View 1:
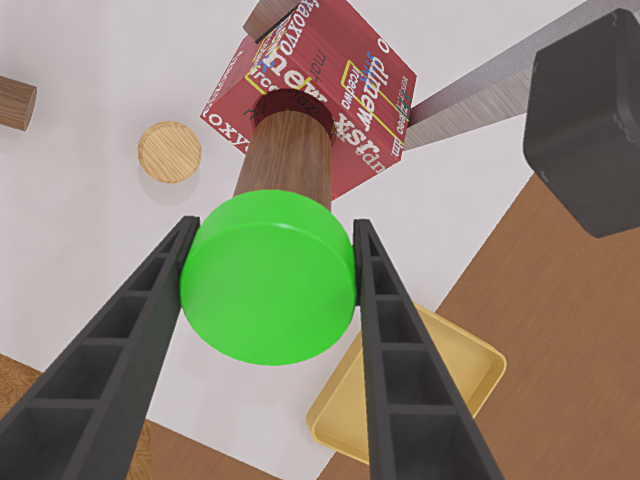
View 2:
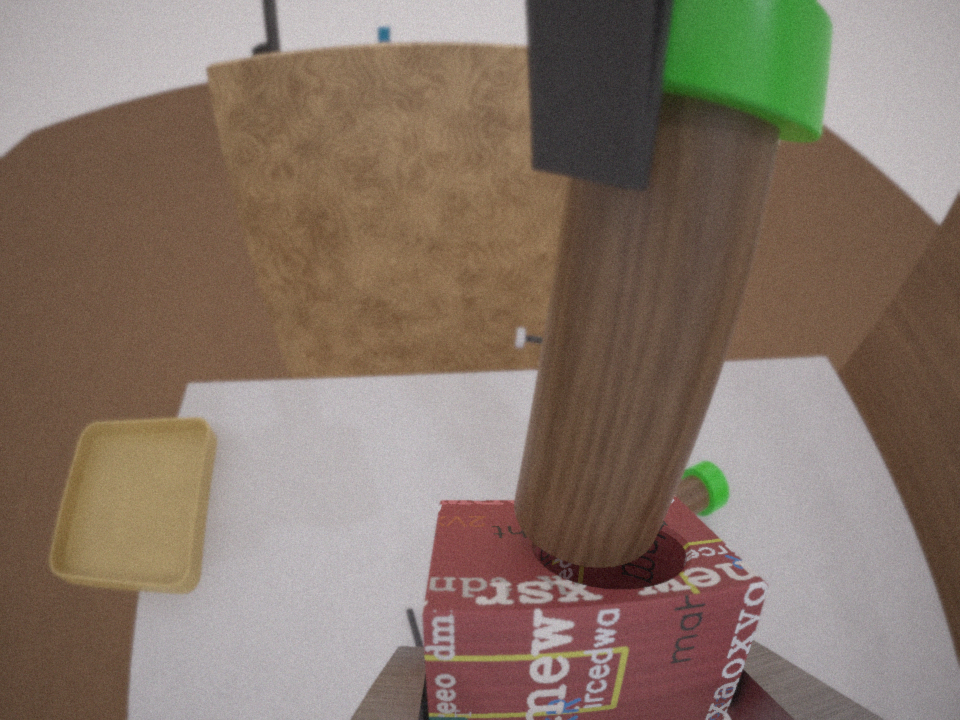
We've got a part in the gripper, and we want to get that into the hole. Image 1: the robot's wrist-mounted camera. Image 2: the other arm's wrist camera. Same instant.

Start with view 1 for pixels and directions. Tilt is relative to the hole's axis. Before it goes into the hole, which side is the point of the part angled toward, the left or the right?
It's angled toward the left.

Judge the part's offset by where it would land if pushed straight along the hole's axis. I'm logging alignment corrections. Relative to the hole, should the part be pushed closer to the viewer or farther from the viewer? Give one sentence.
It should be pushed closer to the viewer.

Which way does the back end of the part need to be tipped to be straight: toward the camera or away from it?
The back end needs to be tipped away from the camera.

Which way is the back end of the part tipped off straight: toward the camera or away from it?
The back end is tipped toward the camera.

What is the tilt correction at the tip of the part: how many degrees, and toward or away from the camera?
20.7° toward the camera

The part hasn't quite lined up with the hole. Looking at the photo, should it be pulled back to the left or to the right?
It should be pulled back to the left.

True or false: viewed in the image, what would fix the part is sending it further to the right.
False
